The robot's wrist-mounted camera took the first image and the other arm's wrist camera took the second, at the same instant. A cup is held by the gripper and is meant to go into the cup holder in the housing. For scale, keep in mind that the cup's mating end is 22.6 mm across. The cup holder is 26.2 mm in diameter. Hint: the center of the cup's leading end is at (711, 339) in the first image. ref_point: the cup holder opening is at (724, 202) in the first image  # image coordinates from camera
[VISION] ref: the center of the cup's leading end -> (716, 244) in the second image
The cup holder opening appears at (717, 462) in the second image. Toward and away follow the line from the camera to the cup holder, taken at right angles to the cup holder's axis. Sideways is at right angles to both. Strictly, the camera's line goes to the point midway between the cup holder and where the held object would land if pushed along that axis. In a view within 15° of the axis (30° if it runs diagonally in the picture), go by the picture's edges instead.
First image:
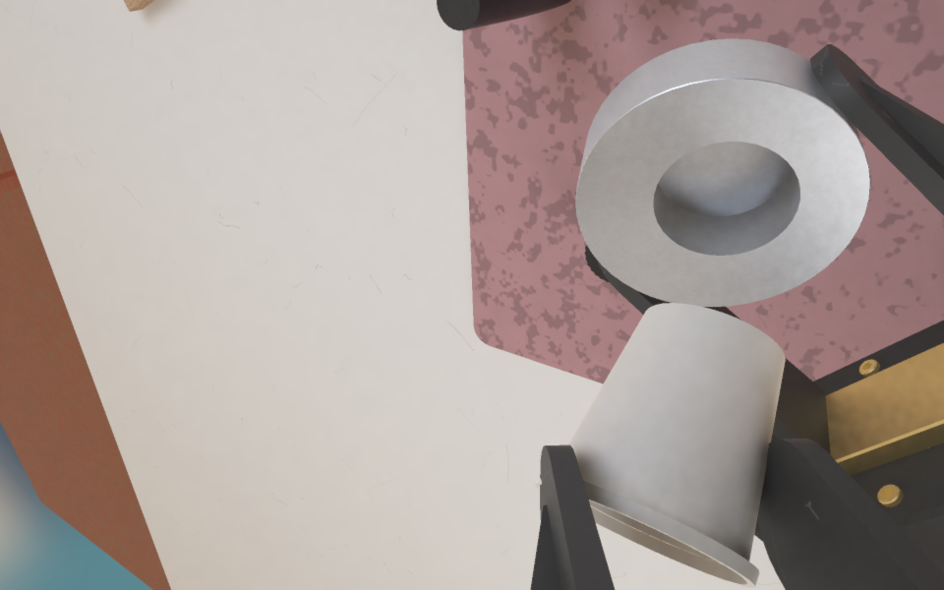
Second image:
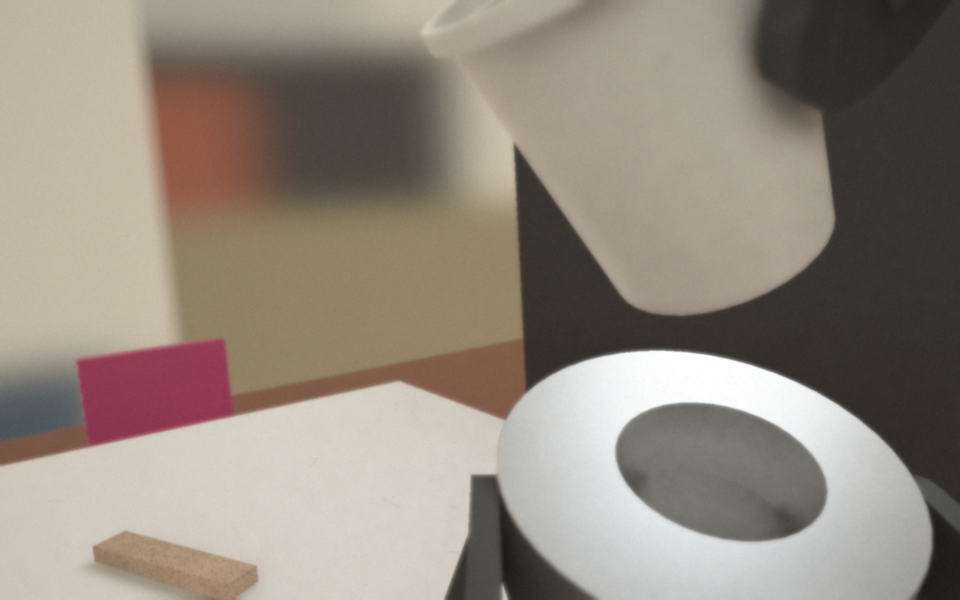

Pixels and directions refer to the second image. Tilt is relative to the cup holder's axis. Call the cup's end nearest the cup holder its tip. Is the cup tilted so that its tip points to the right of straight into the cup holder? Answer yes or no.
yes

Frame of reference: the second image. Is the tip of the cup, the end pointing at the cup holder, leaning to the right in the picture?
Yes

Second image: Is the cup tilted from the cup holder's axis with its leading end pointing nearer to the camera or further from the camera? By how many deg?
Further, 13°

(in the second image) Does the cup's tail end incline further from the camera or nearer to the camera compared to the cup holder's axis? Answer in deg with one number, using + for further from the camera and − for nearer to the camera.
-13

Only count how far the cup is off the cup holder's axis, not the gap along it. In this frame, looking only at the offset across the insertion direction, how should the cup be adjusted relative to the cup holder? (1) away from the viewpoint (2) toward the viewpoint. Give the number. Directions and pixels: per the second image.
1

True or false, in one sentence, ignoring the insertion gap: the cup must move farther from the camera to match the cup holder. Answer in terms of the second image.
True, it must move farther from the camera.
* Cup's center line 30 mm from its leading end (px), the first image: (646, 513)
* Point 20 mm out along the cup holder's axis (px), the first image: (729, 271)
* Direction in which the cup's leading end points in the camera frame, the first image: [0.43, -0.85, 0.30]
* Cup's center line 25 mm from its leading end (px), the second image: (627, 22)
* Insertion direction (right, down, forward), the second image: [0.01, 0.88, 0.48]
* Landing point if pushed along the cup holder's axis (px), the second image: (678, 470)
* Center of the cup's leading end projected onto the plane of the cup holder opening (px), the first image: (707, 222)

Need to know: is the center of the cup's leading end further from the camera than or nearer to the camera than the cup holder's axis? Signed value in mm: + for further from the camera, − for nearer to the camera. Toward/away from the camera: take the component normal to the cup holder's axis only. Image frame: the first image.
+4.4
